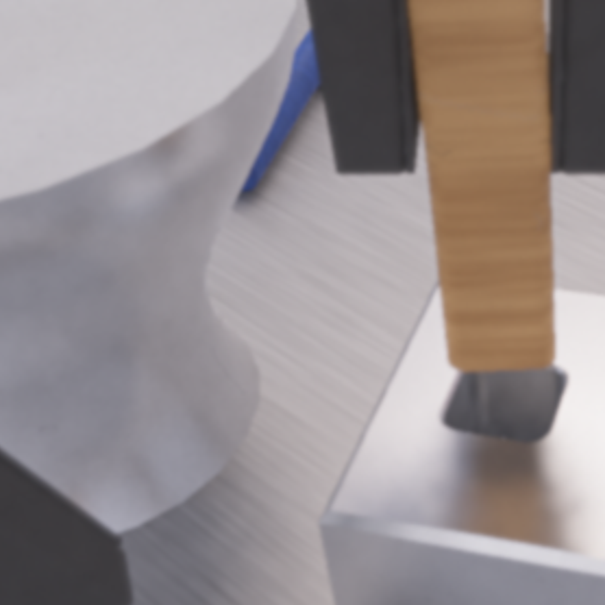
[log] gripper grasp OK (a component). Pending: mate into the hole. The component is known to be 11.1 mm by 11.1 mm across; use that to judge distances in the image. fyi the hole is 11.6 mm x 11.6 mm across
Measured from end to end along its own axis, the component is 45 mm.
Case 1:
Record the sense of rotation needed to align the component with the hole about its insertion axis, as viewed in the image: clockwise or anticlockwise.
clockwise
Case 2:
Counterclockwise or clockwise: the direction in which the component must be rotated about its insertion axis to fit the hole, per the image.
clockwise
